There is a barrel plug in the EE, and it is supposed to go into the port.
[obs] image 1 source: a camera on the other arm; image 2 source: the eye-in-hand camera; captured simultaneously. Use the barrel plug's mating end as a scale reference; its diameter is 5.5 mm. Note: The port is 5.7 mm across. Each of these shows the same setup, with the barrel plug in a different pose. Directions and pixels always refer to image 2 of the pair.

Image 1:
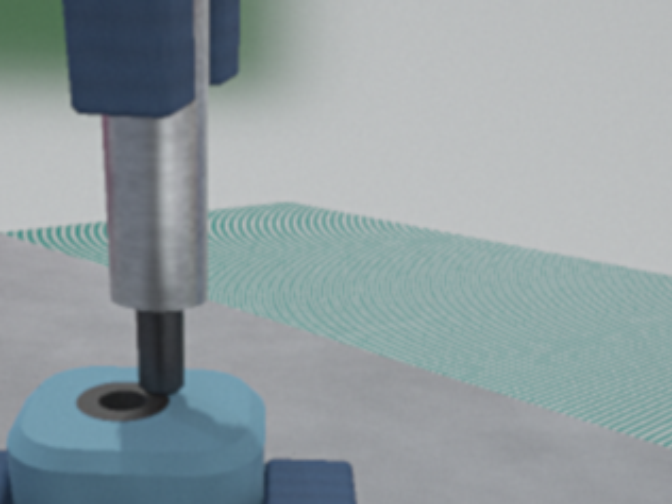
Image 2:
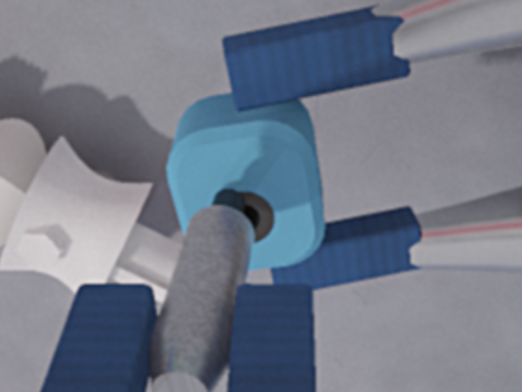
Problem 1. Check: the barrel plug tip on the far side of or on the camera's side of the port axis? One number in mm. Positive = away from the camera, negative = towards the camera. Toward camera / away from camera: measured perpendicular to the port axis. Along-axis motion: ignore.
-4
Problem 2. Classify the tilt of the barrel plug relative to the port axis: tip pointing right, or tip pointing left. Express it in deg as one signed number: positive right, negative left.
4

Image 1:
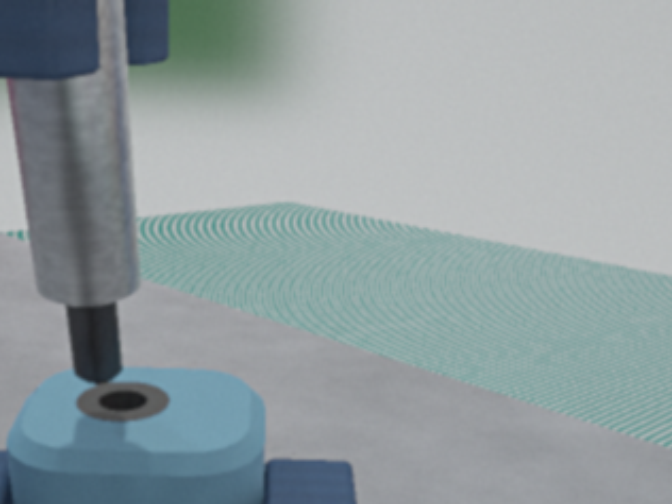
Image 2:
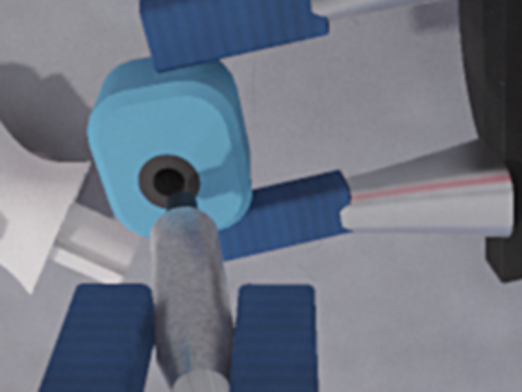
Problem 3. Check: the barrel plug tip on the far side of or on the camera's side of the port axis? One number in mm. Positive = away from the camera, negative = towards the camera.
1
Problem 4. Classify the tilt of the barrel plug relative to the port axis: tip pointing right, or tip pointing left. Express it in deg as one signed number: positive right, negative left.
-6
